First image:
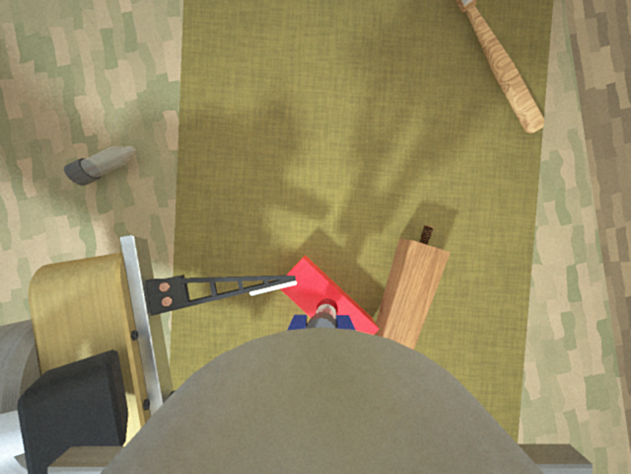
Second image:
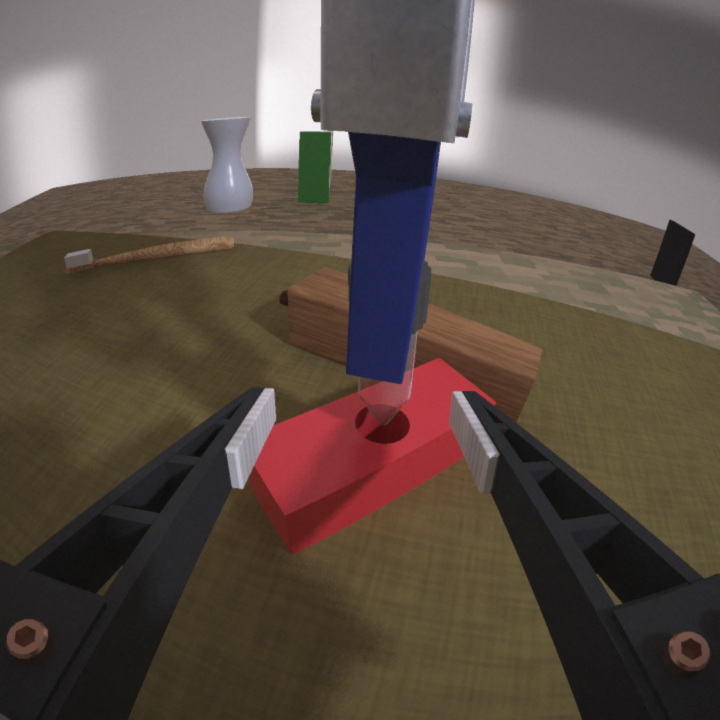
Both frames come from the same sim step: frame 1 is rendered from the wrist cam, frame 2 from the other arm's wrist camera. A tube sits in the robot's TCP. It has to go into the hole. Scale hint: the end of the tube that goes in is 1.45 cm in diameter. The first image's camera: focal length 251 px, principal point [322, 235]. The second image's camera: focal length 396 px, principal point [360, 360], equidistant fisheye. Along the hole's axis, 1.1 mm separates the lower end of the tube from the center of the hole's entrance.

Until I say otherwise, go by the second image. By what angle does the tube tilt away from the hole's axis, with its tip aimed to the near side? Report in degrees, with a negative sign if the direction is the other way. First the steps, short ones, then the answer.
If it were straight, the tube would be seen about 45° from end-on
It's seen about 39° from end-on
Its back end leans 45 - 39 = 6° to the near side, so its tip points to the far side
So: -6
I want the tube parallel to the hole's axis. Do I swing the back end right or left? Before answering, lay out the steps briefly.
Tip at [383, 420]
10 mm back along its center line: [384, 397]
If it were straight, that would be at [386, 395]
The difference has a component of 2.2 px left
At about 3.54 px/mm, that's 2.2 / 3.54 = 0.6 mm
Its back end leans asin(0.6 / 10) = 3° that way, so its tip points right
So: Right
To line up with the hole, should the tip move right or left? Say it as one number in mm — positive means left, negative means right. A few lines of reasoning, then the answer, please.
Tip at [383, 420], hole at [382, 423]
Gap along the axis ≈ 1.1 mm
Pushed straight in, it lands at [382, 422]
Its miss has a component of 0.1 px right
Scale that way ≈ 3.31 px/mm
Offset = 0.1 / 3.31 = 0.0 mm
So: 0.0
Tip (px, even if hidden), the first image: [327, 309]
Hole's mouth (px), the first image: [327, 309]
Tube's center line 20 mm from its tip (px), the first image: [325, 317]
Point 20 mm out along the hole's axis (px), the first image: [328, 318]
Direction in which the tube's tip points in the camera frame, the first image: [0.09, 0.03, 1.00]
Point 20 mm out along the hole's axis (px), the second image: [390, 371]
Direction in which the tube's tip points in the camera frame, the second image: [0.01, 0.75, 0.67]
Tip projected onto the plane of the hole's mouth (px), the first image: [327, 309]
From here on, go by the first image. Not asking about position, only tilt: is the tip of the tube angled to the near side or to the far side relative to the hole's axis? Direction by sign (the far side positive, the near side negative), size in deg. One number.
4
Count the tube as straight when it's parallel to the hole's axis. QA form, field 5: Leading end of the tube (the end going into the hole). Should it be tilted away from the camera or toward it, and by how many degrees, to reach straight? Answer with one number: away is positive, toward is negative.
-4°
